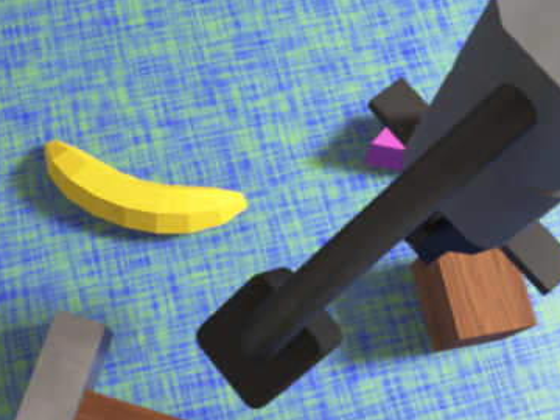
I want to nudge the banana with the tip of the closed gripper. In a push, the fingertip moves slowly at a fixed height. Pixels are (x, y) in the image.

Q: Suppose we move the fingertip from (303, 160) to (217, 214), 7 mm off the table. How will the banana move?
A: It slides, and turns clockwise by about 15° (seen from above).
